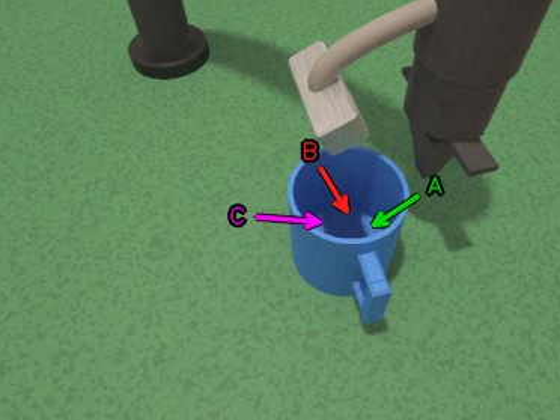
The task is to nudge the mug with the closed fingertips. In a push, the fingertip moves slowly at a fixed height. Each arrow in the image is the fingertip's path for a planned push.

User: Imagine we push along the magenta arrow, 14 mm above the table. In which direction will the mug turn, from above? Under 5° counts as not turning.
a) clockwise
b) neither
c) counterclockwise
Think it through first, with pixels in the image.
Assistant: The push goes from [257, 217] to [319, 221].
In the image, it goes mostly right.
The center of mass is at [346, 232]. Projected to the push's height, it's at [344, 245].
The push's line passes above the center of mass.
Pushing right, above the center of mass, turns it clockwise.
Answer: a
